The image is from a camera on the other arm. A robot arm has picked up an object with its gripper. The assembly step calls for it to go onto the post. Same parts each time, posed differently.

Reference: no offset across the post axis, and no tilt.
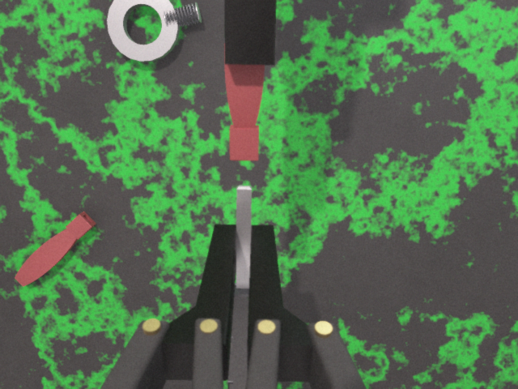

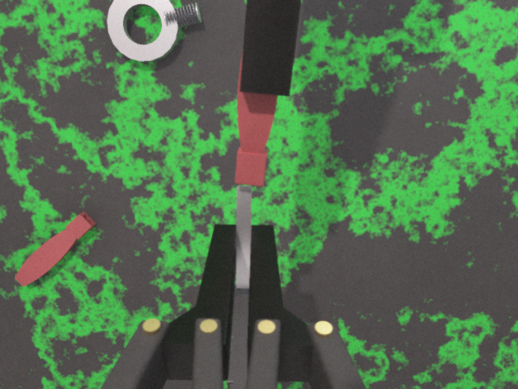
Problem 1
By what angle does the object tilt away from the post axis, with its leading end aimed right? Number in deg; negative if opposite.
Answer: -5
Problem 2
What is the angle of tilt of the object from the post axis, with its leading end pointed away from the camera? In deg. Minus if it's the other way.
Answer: 2
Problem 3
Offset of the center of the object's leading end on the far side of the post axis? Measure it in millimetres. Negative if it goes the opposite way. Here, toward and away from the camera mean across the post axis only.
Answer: -3.2

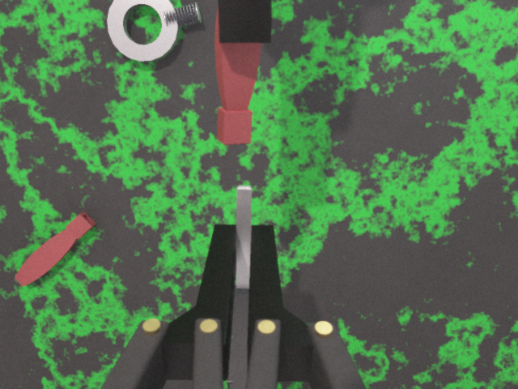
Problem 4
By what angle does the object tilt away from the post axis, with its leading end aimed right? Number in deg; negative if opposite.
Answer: -2
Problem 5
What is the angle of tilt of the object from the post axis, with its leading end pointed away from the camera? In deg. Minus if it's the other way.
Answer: 3
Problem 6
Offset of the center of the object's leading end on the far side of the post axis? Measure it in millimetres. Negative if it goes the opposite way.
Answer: -1.1

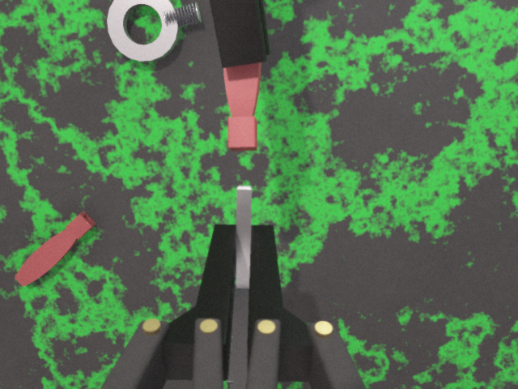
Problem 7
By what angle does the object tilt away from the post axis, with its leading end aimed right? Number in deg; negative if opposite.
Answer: 1
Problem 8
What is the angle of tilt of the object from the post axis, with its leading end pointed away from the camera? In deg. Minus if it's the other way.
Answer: -23
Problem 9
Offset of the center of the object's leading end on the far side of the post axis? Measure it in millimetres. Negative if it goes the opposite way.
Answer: 5.2

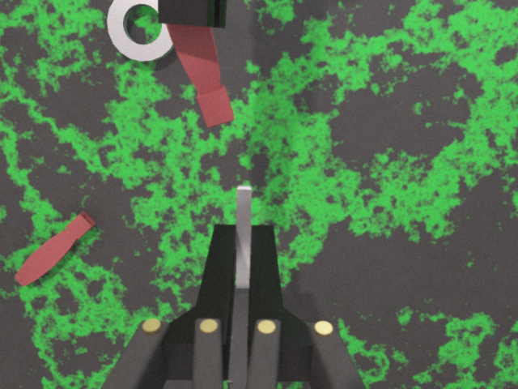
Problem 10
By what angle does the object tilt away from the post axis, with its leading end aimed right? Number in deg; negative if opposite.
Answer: 17
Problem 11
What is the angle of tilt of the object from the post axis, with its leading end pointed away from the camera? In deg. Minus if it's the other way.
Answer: 6
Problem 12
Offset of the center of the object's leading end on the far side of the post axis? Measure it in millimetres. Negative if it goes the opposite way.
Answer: 4.5

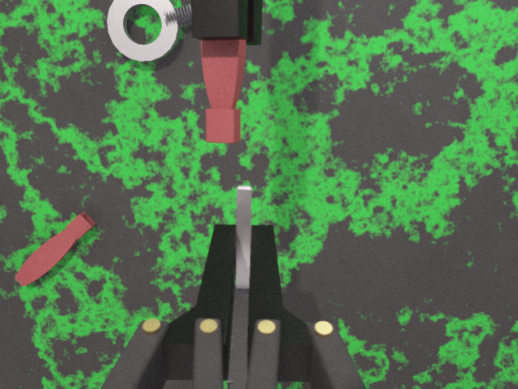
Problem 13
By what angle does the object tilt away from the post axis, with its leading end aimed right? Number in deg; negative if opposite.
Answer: 0
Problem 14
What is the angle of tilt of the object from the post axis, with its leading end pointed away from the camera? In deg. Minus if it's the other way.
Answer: -8
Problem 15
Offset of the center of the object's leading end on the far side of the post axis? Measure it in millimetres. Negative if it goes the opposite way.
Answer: -4.1

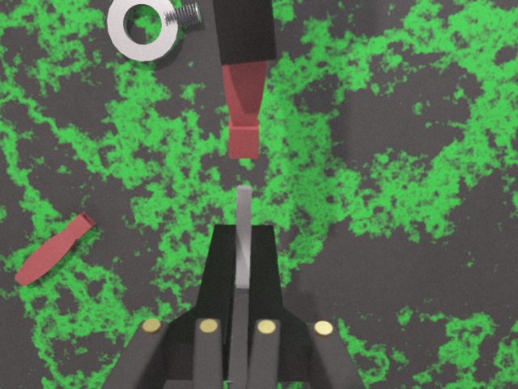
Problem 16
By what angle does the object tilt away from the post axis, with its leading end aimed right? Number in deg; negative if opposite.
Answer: 0
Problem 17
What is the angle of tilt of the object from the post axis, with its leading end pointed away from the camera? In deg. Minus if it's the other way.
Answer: 15
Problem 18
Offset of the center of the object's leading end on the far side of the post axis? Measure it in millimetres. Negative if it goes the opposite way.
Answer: -5.1

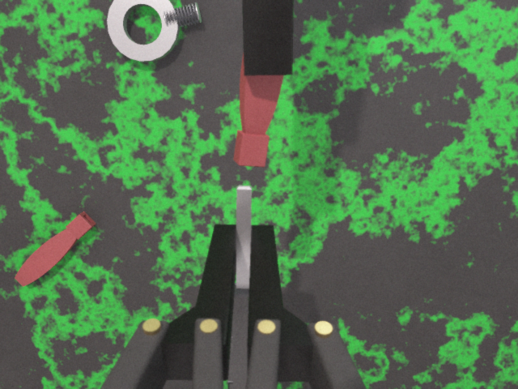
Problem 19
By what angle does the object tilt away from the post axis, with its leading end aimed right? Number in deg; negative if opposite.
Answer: -7
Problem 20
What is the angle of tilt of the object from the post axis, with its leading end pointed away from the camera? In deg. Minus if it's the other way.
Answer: -1
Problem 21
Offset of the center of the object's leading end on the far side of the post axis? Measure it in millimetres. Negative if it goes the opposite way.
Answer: 2.4
